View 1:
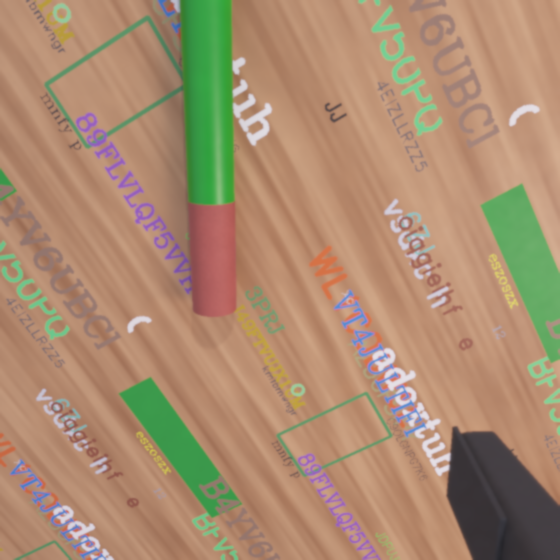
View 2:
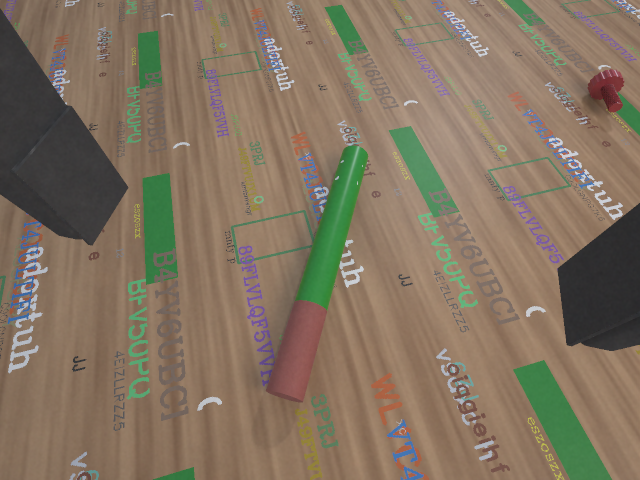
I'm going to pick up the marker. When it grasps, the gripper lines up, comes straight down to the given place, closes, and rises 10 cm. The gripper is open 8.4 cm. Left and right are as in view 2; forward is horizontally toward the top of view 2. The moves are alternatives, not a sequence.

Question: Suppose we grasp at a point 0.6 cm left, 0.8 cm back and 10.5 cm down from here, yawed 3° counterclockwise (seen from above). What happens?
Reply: It's held firmly, and lifts cleanly.

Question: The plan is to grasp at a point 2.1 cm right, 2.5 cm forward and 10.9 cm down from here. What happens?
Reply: It's held firmly, and lifts cleanly.

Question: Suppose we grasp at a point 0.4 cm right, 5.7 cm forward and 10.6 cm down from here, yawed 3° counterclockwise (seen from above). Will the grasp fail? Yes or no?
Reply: No

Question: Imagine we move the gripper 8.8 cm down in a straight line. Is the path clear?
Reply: Yes.

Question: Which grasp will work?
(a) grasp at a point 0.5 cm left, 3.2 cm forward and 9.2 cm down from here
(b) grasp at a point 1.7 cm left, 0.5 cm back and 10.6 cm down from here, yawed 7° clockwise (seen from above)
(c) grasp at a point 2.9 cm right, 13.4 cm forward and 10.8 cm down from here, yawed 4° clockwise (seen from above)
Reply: (b)

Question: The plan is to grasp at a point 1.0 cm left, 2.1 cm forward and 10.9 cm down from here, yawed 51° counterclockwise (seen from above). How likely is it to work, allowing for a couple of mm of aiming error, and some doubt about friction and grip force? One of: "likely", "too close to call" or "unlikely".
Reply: likely

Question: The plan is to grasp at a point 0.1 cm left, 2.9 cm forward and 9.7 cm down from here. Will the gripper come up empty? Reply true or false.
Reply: true

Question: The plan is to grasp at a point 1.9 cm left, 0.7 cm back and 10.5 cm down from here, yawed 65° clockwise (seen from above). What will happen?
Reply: A finger catches its edge, and pushes it aside.

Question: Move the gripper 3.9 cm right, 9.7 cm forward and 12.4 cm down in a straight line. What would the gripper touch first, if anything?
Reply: The table

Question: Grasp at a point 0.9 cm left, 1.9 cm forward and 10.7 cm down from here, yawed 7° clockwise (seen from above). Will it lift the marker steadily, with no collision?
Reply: Yes
